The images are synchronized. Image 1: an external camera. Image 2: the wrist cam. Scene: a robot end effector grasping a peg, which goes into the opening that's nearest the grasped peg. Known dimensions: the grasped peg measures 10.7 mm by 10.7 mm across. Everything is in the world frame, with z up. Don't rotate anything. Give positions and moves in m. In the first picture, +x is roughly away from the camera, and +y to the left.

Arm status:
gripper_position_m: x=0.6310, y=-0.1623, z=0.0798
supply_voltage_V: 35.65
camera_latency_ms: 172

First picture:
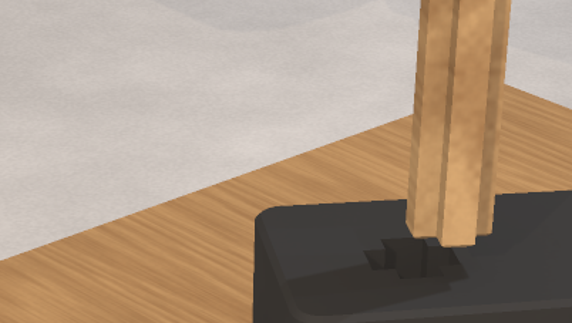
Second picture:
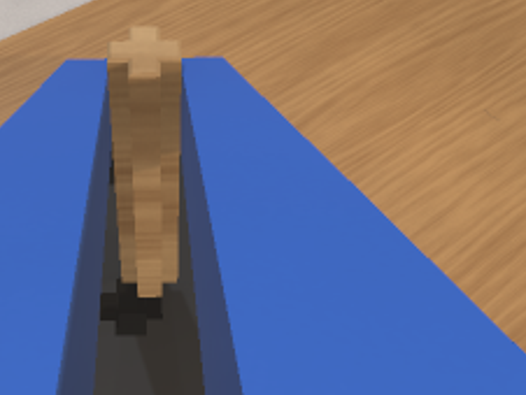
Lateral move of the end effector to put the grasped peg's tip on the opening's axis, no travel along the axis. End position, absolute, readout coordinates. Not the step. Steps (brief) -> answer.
Now at x=0.6310, y=-0.1623, z=0.0798
Move by x=0.0020, y=0.0050, z=0.0000
x: 0.6310 + 0.0020 = 0.6330
y: -0.1623 + 0.0050 = -0.1573
z: 0.0798 + 0.0000 = 0.0798
Answer: x=0.6330, y=-0.1573, z=0.0798

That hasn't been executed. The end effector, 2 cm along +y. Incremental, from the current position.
x=0.0000, y=0.0200, z=0.0000
